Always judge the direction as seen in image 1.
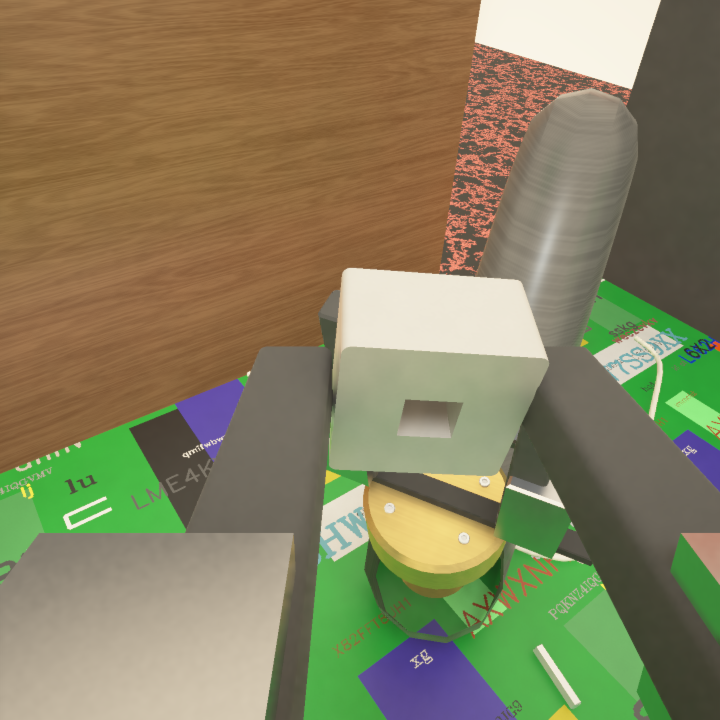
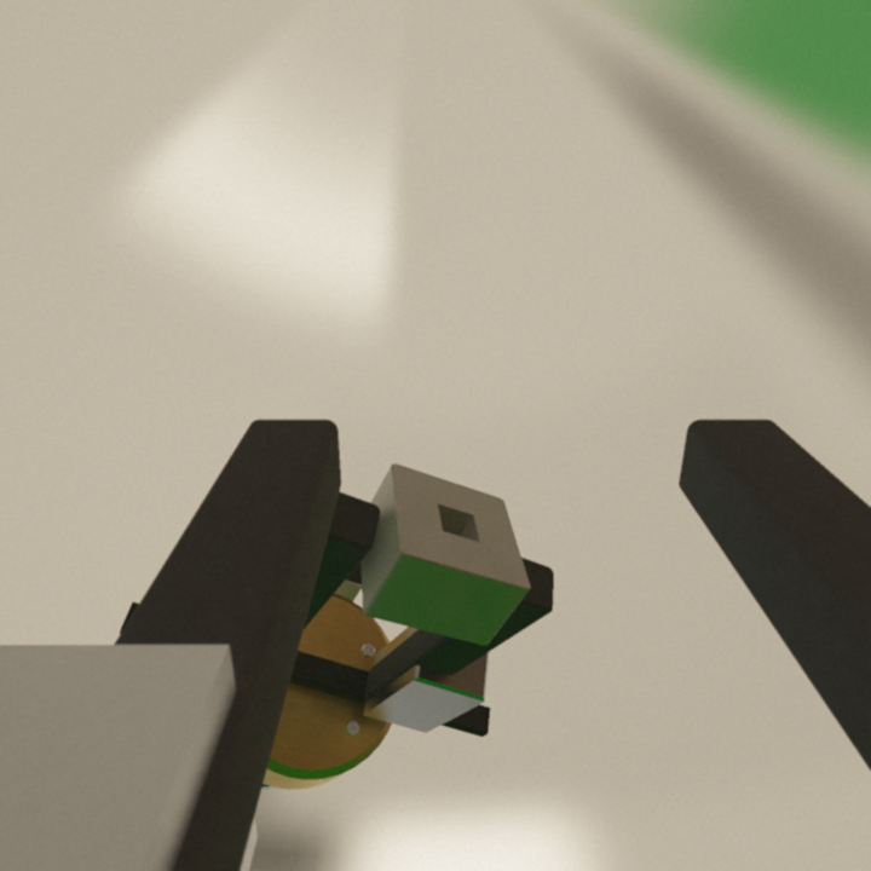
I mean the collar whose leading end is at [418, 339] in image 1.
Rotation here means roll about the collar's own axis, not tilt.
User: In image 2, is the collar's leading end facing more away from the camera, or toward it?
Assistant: Toward
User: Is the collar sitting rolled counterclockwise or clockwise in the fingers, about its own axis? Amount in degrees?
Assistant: 6 deg clockwise
